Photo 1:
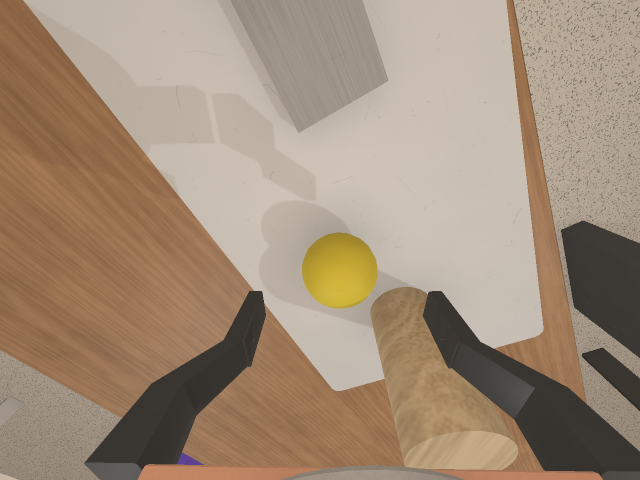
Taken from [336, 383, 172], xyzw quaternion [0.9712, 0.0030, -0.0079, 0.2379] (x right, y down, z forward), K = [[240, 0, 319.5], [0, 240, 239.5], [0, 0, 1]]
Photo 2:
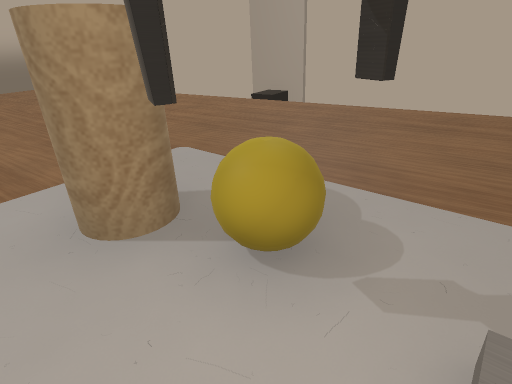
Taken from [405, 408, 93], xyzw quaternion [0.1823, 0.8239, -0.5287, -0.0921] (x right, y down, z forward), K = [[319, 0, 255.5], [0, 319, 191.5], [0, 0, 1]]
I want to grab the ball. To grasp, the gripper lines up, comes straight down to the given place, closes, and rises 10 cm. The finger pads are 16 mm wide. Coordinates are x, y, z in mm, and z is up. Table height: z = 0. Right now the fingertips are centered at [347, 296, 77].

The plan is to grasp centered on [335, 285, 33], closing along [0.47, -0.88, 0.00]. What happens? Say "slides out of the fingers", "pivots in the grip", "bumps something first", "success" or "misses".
success
